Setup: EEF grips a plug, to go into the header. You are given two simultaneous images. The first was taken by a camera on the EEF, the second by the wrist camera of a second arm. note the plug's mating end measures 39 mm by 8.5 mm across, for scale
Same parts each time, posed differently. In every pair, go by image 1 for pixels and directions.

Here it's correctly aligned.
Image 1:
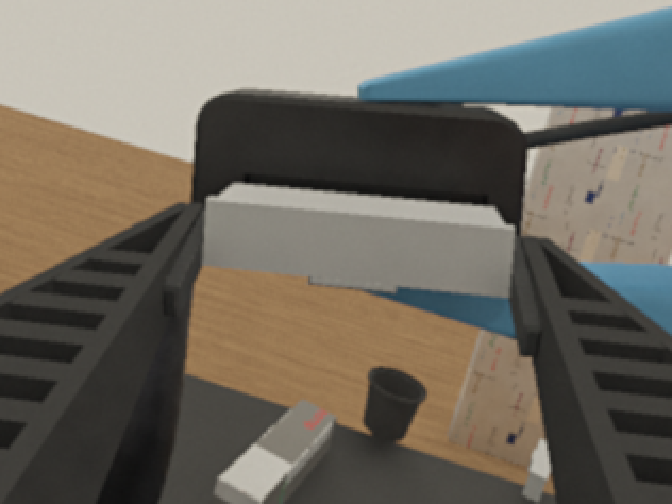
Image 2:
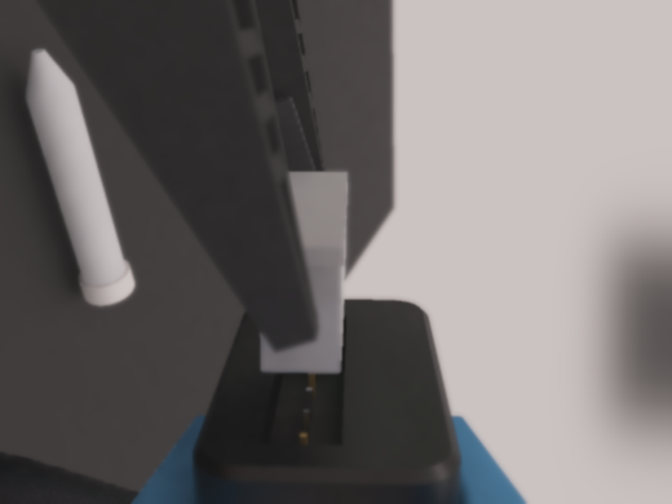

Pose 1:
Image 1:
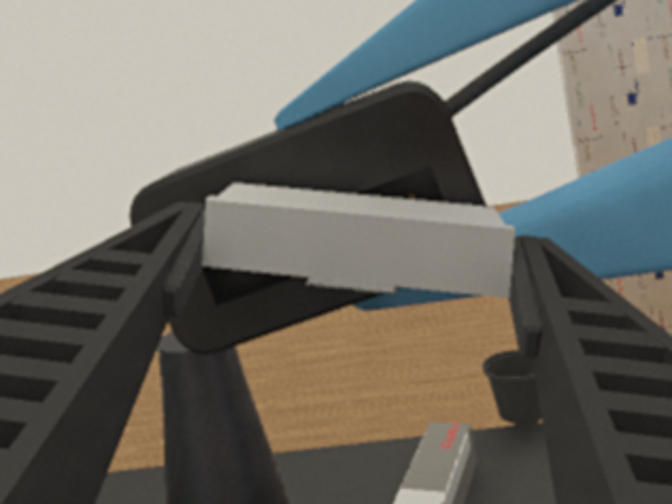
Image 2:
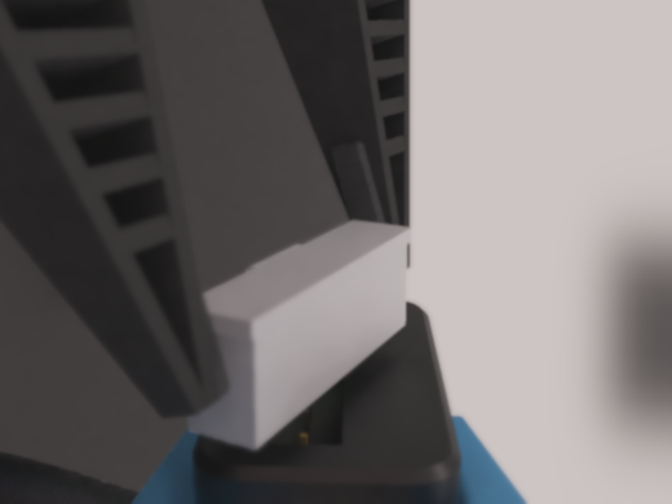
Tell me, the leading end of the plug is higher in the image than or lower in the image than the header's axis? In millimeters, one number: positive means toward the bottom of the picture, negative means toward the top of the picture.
-3
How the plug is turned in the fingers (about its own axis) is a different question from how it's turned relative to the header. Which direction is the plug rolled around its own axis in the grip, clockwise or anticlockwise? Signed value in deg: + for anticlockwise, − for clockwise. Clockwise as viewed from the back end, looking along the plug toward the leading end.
0
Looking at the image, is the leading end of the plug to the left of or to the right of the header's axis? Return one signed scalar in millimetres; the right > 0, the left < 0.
6
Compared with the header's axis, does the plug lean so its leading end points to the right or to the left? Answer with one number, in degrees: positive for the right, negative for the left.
0
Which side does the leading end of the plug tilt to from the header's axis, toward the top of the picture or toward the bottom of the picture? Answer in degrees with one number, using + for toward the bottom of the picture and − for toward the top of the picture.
0
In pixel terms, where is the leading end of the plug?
(359, 222)
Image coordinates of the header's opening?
(321, 237)
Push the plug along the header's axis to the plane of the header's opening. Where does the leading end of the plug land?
(360, 219)
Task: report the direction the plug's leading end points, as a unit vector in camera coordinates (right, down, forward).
[0.12, -0.05, 0.99]
